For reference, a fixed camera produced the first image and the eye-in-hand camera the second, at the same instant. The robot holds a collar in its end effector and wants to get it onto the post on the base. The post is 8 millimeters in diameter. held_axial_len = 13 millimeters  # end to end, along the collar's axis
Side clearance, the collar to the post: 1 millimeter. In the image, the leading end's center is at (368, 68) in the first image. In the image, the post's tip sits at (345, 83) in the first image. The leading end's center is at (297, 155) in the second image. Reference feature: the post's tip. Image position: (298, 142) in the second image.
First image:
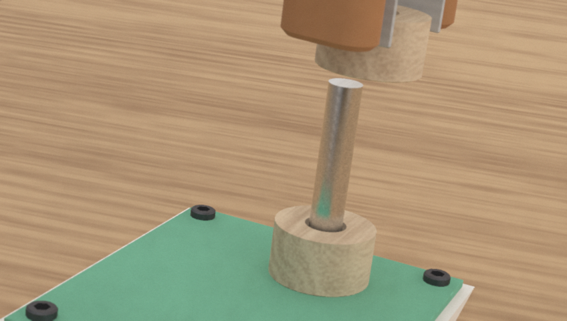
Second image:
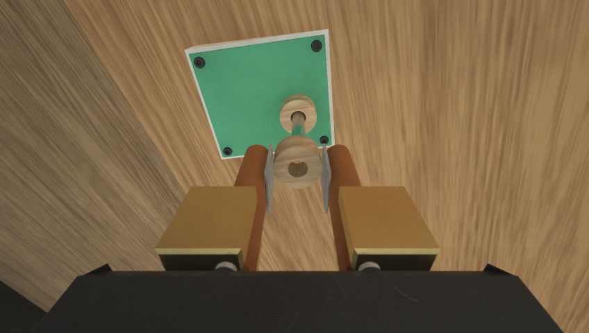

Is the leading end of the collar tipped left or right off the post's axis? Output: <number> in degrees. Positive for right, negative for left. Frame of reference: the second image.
-1
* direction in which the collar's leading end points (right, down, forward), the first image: [-0.13, 0.95, 0.29]
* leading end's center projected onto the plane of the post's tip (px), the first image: (365, 88)
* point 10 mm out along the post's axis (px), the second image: (298, 151)
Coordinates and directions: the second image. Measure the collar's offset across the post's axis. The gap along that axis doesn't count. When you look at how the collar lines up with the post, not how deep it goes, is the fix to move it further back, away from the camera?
No
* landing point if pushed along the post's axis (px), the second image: (297, 151)
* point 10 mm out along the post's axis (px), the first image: (351, 40)
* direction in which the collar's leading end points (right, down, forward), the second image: [-0.02, -0.54, 0.84]
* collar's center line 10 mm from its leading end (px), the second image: (297, 165)
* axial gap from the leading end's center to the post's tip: 4.7 mm
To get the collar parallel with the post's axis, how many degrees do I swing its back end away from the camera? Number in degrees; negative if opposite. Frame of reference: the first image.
-1
